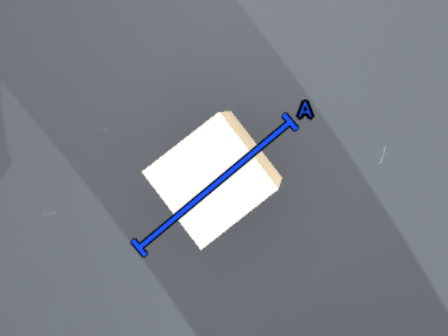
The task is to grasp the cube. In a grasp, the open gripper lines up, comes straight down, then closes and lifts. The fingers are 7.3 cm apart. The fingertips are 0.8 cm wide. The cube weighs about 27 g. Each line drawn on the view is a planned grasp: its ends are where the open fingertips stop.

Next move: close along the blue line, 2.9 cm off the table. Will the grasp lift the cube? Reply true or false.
true
